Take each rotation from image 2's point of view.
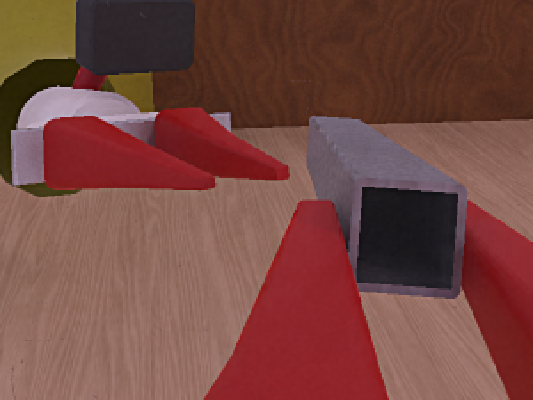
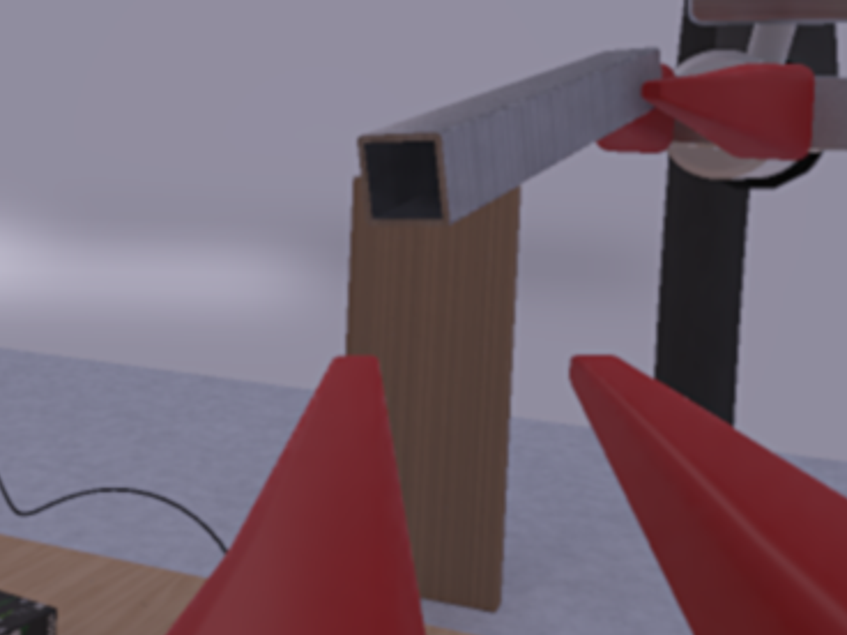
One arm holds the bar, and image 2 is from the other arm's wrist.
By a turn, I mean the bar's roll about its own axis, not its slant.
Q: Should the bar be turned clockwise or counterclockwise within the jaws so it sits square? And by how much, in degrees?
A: clockwise, 4°
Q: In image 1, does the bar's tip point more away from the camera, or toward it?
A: away
